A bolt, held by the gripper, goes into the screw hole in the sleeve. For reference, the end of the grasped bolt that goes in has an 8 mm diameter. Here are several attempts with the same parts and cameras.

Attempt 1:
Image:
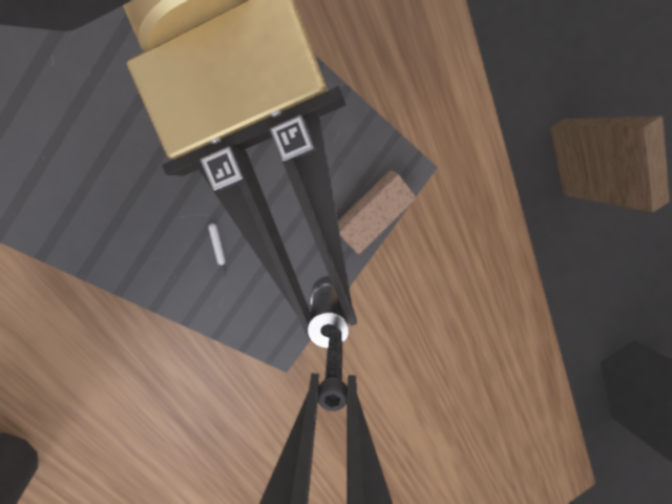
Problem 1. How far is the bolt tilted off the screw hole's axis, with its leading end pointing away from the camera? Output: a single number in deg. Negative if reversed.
2

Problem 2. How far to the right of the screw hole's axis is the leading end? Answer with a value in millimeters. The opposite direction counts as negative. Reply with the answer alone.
4
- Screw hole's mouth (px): (328, 330)
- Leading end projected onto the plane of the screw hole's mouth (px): (335, 332)
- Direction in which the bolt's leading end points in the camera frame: [0.03, -0.35, 0.94]

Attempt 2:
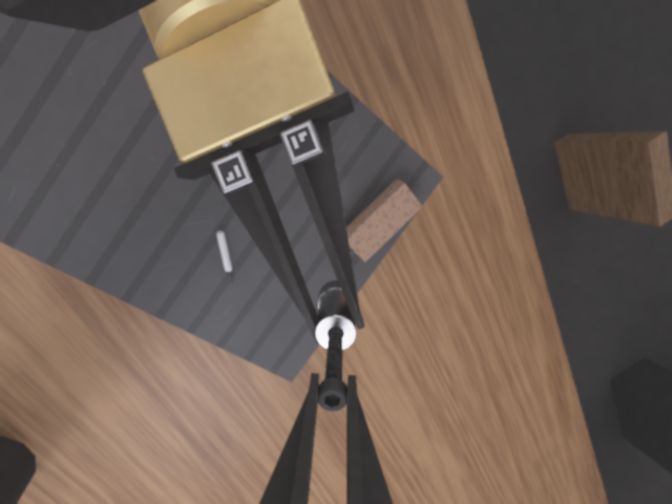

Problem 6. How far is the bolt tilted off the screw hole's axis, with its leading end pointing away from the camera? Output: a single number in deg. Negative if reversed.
0

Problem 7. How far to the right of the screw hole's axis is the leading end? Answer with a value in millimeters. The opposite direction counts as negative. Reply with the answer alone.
0
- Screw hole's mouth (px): (335, 333)
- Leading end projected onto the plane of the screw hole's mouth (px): (335, 333)
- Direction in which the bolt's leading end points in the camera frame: [0.03, -0.35, 0.94]

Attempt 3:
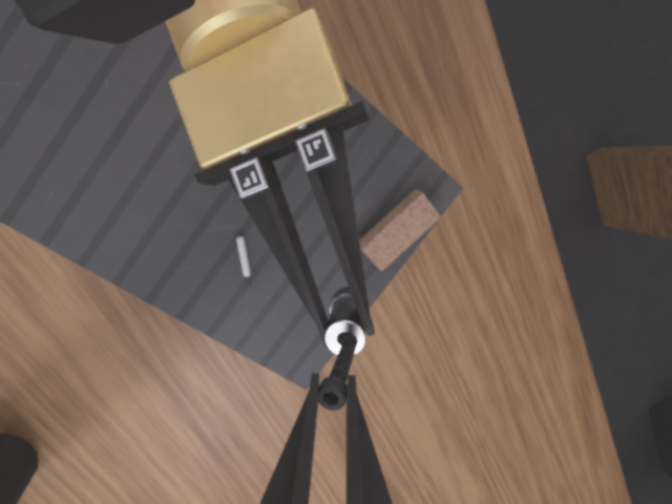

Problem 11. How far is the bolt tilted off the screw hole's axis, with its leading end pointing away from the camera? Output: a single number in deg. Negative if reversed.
2

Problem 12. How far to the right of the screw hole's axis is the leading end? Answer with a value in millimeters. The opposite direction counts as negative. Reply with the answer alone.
3
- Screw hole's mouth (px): (344, 339)
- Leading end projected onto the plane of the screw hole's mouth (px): (351, 339)
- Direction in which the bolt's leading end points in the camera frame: [0.21, -0.26, 0.94]
